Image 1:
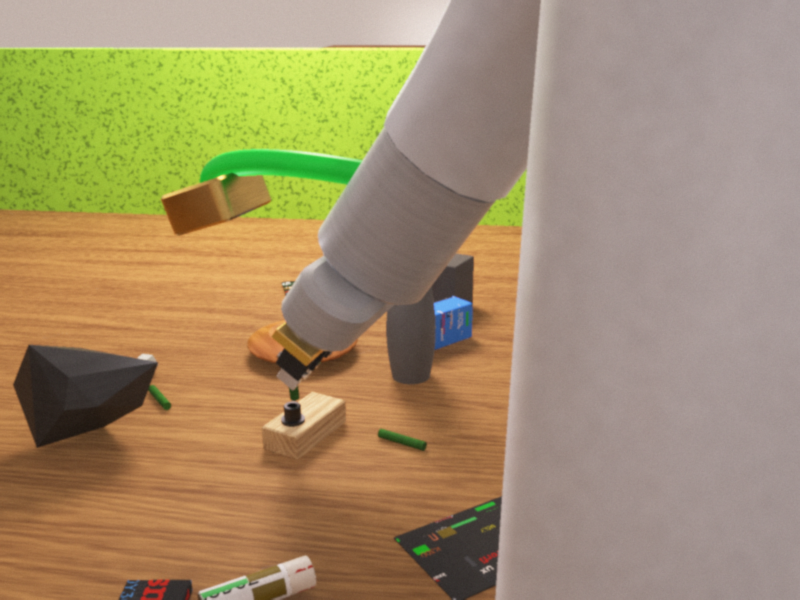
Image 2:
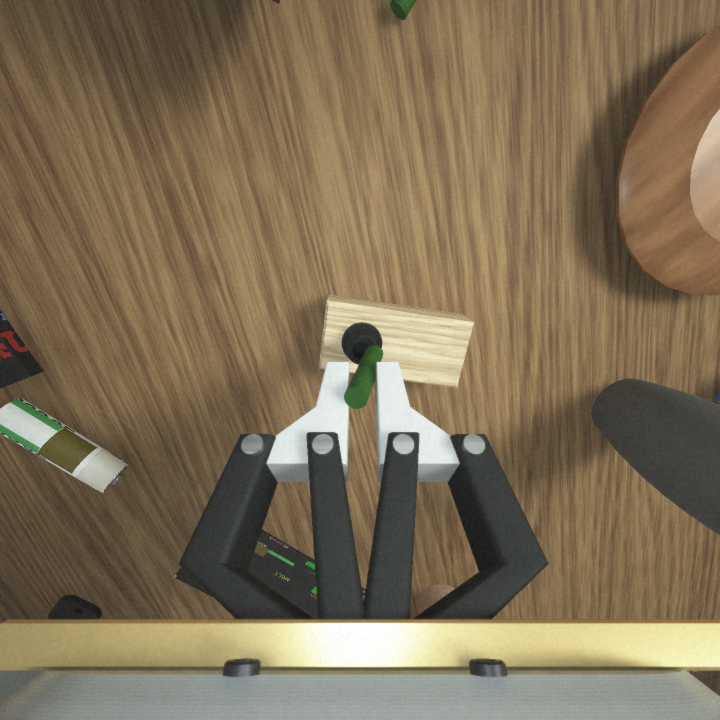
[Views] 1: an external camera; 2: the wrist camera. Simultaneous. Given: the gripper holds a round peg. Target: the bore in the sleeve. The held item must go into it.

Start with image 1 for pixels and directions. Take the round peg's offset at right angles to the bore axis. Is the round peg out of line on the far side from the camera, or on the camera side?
On the far side from the camera, 3.4 mm.
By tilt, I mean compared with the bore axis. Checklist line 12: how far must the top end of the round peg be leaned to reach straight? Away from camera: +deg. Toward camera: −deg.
10.0°
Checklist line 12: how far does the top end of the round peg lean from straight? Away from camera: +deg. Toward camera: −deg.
-10.0°
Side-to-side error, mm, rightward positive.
1.8 mm
